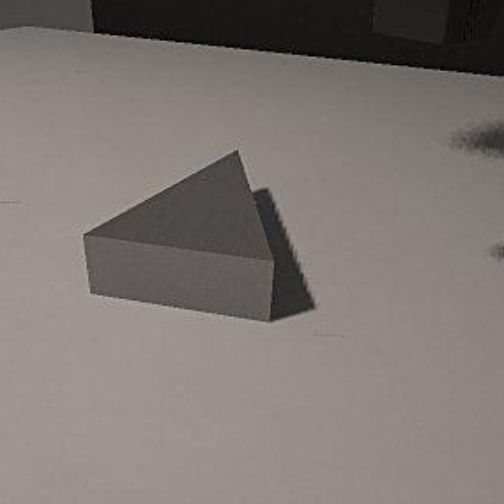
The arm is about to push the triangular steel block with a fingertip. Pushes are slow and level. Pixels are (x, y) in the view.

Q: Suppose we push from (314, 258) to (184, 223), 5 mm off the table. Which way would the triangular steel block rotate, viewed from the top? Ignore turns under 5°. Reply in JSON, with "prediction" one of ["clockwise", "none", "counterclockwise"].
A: {"prediction": "counterclockwise"}
